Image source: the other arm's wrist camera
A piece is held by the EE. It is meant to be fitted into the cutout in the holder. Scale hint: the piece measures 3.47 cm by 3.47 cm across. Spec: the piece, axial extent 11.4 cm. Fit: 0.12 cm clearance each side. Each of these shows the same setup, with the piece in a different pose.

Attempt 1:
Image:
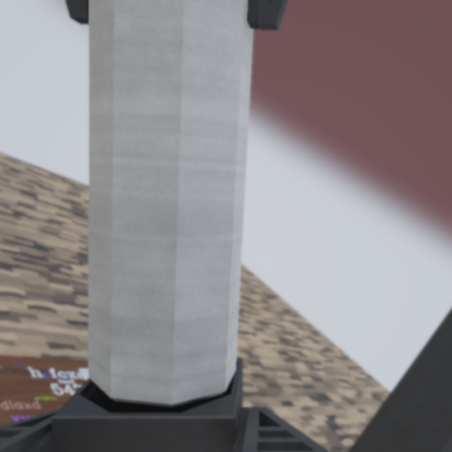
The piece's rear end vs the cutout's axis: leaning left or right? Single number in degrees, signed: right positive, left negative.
+3
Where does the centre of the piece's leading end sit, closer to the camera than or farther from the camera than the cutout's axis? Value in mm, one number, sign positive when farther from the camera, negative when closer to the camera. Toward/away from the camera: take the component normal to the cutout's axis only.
0
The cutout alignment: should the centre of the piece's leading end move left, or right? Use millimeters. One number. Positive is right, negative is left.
-1
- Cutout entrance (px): (161, 382)
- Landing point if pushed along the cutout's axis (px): (164, 382)
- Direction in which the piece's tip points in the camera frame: [-0.06, 0.98, 0.17]

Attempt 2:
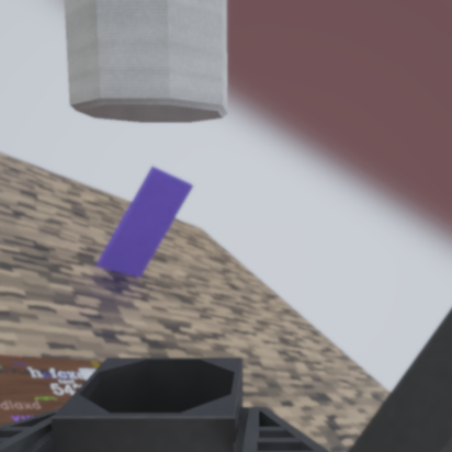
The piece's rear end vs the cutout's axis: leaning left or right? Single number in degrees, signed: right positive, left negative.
0
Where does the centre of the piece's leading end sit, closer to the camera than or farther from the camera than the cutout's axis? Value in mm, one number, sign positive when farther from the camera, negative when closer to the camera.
0
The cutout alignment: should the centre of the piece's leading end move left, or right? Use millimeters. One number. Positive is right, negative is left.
0
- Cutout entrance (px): (161, 382)
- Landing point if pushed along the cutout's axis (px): (161, 382)
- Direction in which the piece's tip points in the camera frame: [0.00, 0.99, 0.15]

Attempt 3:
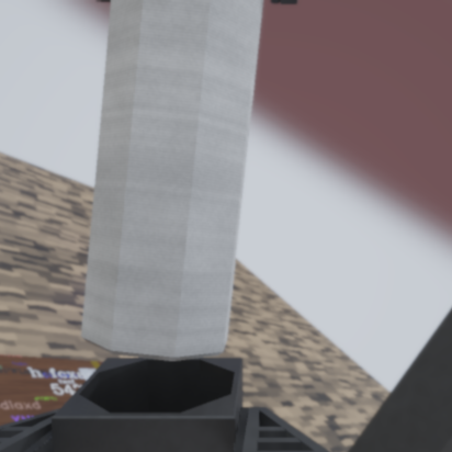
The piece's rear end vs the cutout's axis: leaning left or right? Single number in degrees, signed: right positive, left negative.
+7
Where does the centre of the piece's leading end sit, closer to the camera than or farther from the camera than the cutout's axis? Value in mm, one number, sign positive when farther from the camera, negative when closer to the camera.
+1
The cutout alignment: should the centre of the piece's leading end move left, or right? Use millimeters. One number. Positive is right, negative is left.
+1
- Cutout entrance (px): (161, 382)
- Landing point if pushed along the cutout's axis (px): (158, 381)
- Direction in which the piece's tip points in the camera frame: [-0.11, 0.99, 0.06]

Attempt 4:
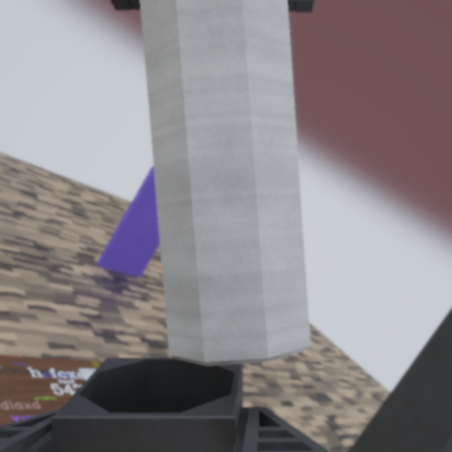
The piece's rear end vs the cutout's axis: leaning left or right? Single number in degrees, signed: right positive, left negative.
-3
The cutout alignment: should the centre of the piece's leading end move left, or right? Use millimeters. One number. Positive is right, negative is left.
-21
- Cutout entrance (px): (161, 382)
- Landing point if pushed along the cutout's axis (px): (242, 381)
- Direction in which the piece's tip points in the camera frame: [0.07, 1.00, 0.05]

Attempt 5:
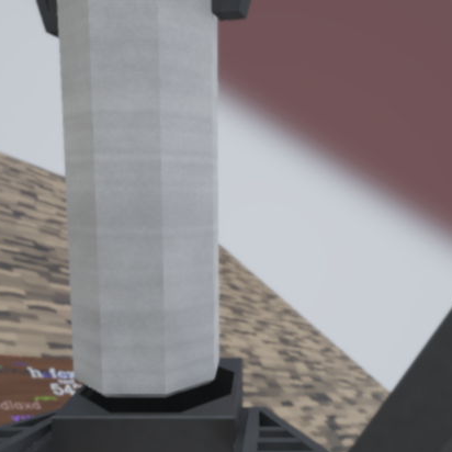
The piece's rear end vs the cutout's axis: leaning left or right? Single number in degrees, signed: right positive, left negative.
0
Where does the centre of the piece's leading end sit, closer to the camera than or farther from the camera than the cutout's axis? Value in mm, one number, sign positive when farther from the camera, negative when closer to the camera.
+3
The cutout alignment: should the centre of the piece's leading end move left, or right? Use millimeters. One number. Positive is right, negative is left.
+3
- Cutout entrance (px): (161, 382)
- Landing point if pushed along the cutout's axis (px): (150, 379)
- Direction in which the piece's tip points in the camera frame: [-0.01, 0.99, 0.14]

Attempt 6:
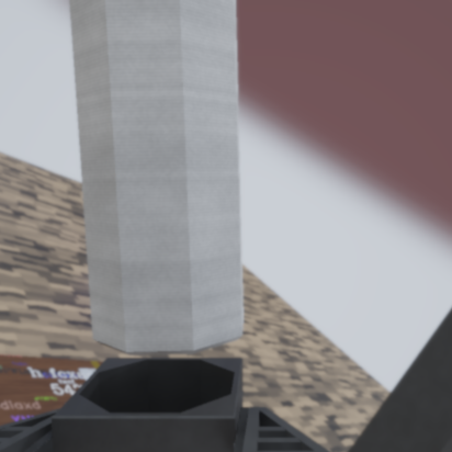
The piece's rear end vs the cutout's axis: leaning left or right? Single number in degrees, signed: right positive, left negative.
-1
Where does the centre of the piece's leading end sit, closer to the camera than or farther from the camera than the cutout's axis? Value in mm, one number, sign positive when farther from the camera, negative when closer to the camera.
-5
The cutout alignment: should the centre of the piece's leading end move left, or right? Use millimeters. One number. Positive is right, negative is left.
-3
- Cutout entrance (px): (161, 382)
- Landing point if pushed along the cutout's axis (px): (174, 388)
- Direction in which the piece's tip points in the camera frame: [0.02, 0.99, 0.15]
